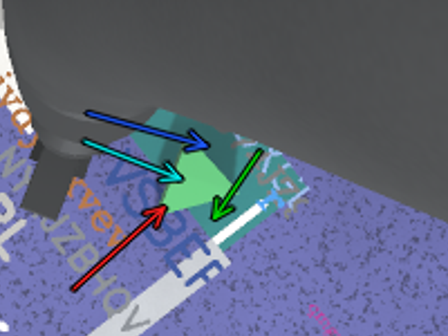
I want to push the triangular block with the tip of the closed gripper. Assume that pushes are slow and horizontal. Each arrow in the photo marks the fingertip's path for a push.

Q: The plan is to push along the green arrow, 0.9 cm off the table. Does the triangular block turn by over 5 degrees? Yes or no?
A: Yes
